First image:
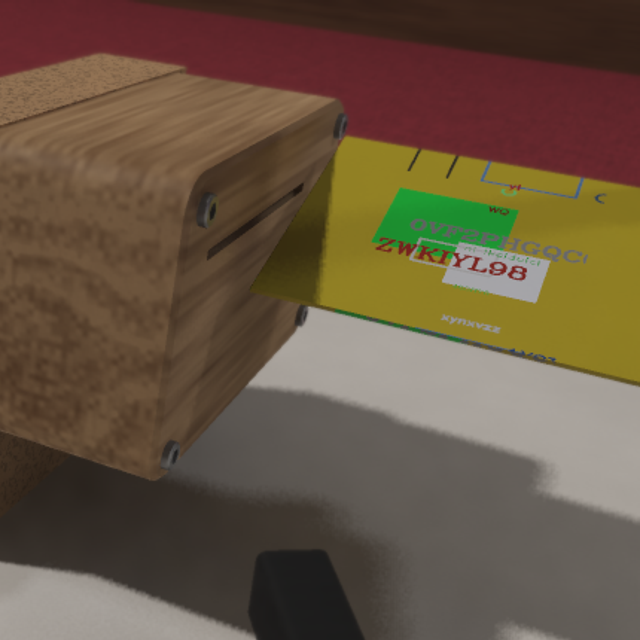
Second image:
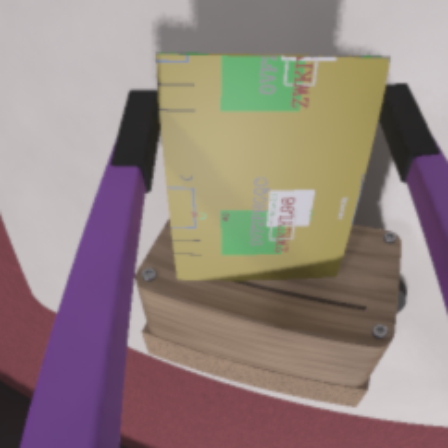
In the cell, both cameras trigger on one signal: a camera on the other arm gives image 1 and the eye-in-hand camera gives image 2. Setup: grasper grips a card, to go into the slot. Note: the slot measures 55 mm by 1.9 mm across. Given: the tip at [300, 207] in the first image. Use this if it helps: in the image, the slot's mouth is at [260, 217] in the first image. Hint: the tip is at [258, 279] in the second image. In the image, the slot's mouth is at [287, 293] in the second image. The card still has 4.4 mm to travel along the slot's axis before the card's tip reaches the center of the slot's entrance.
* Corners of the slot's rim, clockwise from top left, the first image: [209, 249], [303, 182], [301, 191], [207, 260]
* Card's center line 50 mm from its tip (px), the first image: [586, 266]
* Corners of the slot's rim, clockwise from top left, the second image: [213, 271], [365, 306], [364, 310], [211, 275]
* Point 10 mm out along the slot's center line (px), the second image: [290, 277]
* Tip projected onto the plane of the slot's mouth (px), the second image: [257, 286]
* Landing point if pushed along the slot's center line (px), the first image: [278, 202]
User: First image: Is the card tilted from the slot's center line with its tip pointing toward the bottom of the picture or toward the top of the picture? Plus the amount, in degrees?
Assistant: 0°
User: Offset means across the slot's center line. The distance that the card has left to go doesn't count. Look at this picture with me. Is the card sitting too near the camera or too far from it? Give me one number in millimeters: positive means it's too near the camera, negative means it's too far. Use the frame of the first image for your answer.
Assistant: -10.0 mm
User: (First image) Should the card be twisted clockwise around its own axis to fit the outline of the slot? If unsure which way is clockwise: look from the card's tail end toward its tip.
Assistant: Yes
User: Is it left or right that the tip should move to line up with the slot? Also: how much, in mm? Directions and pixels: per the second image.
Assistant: Right, 10.4 mm
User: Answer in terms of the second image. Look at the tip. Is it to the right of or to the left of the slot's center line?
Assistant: Left
